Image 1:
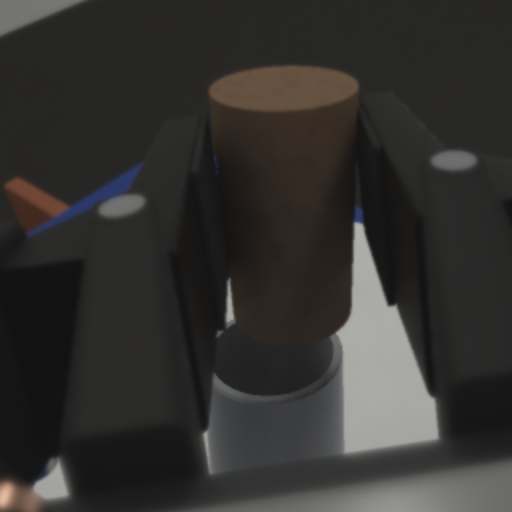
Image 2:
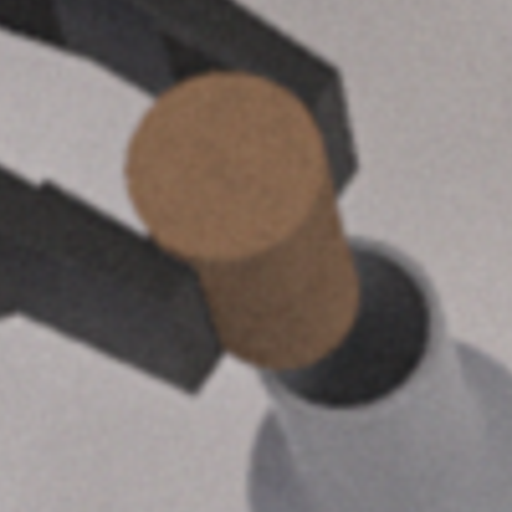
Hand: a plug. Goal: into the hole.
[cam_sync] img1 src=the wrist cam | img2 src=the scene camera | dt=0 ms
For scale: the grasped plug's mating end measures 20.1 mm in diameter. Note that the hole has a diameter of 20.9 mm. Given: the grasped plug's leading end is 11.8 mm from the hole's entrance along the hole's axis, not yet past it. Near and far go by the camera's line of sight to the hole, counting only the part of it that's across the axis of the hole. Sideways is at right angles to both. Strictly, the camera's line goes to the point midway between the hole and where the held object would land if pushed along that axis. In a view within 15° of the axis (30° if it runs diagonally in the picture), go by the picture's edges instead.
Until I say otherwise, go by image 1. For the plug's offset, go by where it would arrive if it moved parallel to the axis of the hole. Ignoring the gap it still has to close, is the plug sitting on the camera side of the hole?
Yes
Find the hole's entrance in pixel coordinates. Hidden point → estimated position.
(272, 350)
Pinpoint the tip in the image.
(292, 306)
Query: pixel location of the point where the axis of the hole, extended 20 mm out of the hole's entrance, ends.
(266, 245)
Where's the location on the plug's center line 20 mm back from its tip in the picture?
(287, 191)
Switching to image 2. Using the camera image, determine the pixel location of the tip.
(278, 295)
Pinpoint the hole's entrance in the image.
(344, 327)
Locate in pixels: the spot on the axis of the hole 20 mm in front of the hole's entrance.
(320, 263)
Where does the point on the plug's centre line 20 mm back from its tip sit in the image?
(250, 227)
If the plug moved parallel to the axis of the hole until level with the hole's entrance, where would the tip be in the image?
(294, 331)
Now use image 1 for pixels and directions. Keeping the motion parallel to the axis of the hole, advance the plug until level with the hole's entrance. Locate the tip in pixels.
(294, 369)
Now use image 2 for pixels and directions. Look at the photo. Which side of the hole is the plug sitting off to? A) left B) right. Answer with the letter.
A
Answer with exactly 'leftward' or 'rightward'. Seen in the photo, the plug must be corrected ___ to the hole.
rightward
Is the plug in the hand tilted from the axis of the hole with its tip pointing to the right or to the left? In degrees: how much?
0°
